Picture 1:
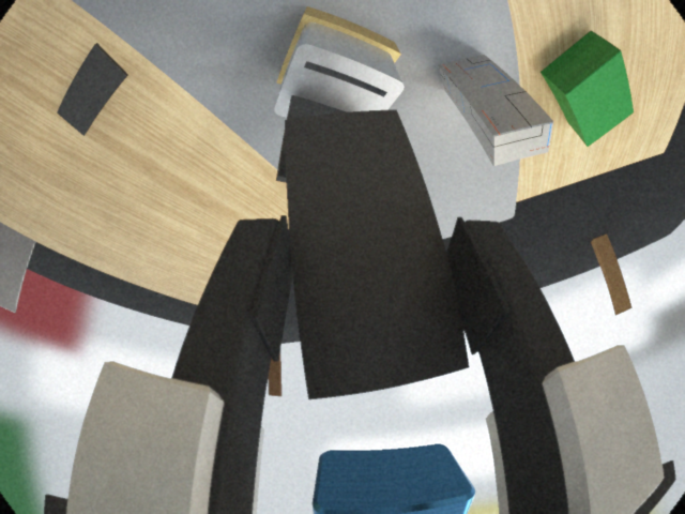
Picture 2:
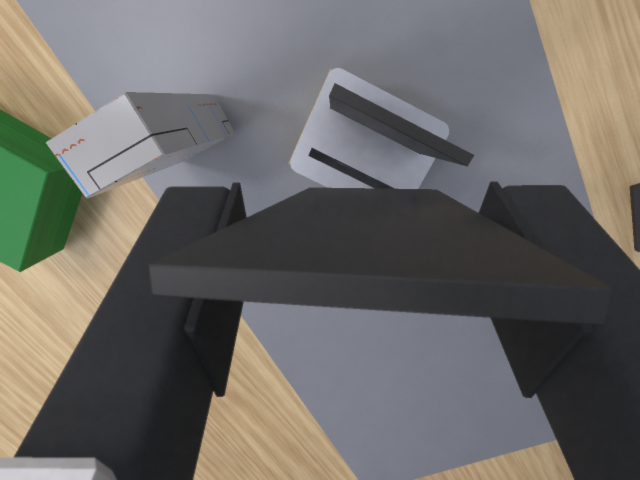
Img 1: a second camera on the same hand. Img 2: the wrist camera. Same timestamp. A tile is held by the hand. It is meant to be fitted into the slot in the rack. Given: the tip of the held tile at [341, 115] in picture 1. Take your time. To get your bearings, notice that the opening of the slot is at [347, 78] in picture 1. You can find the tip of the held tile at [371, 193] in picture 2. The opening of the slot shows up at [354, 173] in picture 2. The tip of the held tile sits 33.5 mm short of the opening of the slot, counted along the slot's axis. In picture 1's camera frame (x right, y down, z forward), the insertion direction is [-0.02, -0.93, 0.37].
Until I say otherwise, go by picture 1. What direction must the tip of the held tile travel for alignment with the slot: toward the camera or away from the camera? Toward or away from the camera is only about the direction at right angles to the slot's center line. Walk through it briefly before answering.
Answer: Tip at [341, 115], slot at [347, 78]
Gap along the axis ≈ 33.5 mm
Pushed straight in, it lands at [339, 74]
Its miss has a component of 4.8 px toward the camera
Scale that way ≈ 1.79 px/mm
Offset = 4.8 / 1.79 = 2.7 mm
So: away
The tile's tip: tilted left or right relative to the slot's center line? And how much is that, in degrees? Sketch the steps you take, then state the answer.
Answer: Tip at [341, 115]
50 mm back along its center line: [367, 241]
If it were straight, that would be at [345, 238]
The difference has a component of 22.2 px right
At about 3.85 px/mm, that's 22.2 / 3.85 = 5.8 mm
Its back end leans asin(5.8 / 50) = 7° that way, so its tip points left
So: 7° left
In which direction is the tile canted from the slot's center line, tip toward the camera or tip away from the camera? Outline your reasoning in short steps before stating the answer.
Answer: Tip at [341, 115]
50 mm back along its center line: [367, 241]
If it were straight, that would be at [345, 238]
The difference has a component of 5.8 px away from the camera
At about 1.65 px/mm, that's 5.8 / 1.65 = 3.5 mm
Its back end leans asin(3.5 / 50) = 4° that way, so its tip points toward the camera
So: toward
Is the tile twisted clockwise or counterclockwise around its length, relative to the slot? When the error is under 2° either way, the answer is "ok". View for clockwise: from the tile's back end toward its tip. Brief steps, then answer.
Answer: Across its tip, its midline runs from [285, 123] to [395, 112]
Matched to the slot, that would run from [286, 103] to [387, 128]
So it's rolled about 26° counterclockwise
So: counterclockwise
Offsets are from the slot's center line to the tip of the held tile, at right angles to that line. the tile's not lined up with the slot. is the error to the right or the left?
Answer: to the left
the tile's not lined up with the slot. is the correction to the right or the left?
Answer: to the right
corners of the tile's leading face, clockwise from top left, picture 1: [284, 119], [396, 109], [395, 115], [286, 126]
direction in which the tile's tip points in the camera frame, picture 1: [-0.14, -0.94, 0.31]
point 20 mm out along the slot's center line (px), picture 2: [358, 180]
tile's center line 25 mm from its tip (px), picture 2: [369, 203]
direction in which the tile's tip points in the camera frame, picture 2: [0.15, -0.23, 0.96]
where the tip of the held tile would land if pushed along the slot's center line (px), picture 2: [362, 179]
